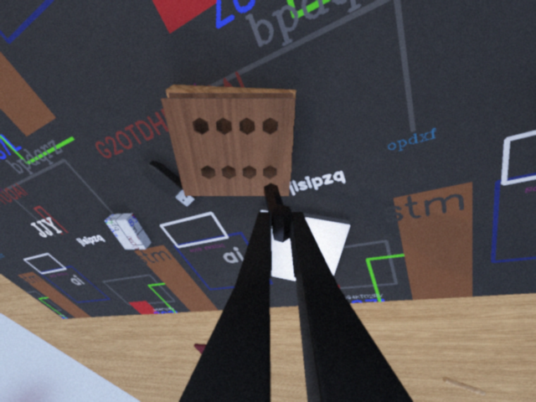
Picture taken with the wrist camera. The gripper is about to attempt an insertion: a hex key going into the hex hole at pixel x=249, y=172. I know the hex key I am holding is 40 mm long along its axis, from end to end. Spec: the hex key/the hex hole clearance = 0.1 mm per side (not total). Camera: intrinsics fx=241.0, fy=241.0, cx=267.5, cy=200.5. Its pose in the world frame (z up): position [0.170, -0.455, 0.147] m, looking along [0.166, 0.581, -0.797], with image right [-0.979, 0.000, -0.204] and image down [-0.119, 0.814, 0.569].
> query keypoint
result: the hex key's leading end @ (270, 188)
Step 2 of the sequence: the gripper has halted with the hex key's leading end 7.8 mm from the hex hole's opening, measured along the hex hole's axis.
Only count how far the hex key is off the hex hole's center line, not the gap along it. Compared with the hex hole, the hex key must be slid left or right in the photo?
Left
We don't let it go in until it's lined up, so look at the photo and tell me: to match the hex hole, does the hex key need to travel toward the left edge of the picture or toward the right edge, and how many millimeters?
Toward the left edge, 14 mm
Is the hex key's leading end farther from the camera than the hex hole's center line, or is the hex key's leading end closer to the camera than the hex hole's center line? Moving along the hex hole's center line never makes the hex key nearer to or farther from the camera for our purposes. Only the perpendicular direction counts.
farther
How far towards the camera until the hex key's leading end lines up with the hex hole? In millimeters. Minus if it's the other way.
6
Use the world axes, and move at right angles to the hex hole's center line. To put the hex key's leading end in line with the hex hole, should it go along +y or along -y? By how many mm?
-y, 7 mm
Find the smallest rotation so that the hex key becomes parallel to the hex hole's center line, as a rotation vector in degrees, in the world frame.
[3, 8, 1]
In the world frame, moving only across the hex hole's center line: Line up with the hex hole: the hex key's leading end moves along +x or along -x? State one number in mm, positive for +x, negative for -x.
13
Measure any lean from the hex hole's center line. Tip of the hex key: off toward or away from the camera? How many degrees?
Toward, 3°
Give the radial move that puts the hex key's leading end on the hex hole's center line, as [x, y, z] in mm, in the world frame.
[13.0, -7.2, 2.7]
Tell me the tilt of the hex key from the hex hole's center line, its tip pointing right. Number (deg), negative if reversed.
-9
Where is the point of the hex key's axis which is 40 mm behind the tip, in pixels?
(283, 235)
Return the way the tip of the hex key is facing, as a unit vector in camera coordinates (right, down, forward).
[-0.15, -0.62, 0.77]
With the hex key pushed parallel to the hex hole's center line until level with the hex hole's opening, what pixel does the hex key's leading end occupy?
(270, 182)
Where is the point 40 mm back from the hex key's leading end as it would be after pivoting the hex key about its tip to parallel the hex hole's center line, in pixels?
(271, 233)
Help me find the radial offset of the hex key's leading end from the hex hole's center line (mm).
15 mm
